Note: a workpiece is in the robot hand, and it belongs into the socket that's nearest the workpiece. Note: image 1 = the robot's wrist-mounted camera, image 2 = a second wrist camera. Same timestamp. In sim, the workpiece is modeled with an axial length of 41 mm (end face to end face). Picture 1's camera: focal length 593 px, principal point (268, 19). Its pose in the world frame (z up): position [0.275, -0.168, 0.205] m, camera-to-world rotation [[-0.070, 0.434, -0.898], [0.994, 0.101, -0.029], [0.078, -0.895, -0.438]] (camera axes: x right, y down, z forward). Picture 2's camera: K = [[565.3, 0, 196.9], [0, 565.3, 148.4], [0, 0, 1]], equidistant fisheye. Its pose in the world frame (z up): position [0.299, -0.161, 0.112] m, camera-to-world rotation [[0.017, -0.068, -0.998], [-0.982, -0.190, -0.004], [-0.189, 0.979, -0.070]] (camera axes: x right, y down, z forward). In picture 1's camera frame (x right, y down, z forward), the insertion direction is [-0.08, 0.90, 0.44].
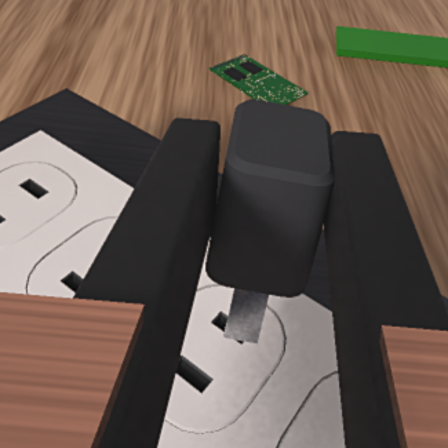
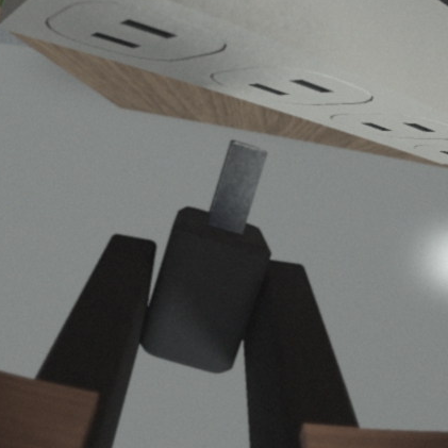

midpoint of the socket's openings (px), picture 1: (211, 349)
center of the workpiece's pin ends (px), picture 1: (243, 311)
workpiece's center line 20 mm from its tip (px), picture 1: (261, 229)
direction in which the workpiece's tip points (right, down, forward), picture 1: [-0.19, 0.92, 0.33]
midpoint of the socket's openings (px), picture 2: (289, 88)
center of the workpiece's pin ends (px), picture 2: (248, 144)
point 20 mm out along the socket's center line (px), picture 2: (270, 192)
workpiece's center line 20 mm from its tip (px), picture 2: (216, 246)
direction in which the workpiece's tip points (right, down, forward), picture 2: [0.29, -0.96, -0.04]
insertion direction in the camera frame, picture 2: [0.19, -0.98, 0.07]
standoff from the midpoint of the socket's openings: 0.0121 m
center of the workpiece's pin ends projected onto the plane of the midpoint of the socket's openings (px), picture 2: (259, 82)
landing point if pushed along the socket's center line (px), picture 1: (239, 351)
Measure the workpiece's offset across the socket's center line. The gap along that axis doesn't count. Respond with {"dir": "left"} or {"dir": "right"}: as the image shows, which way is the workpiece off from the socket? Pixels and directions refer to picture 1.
{"dir": "right"}
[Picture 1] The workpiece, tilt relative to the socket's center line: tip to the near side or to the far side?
near side
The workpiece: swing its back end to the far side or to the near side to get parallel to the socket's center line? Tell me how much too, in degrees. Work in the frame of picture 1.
6° to the near side
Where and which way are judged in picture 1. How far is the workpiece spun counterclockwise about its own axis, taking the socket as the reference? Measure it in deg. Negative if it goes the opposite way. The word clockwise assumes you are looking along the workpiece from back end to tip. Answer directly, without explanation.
31
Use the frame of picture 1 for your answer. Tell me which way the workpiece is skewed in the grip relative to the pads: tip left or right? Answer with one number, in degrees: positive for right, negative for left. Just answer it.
-7
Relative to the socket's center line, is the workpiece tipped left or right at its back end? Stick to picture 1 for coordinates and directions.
right
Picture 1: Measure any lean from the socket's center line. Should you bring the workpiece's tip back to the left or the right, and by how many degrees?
The right, 6°
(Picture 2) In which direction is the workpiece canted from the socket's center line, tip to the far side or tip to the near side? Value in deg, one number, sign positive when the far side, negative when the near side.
-6
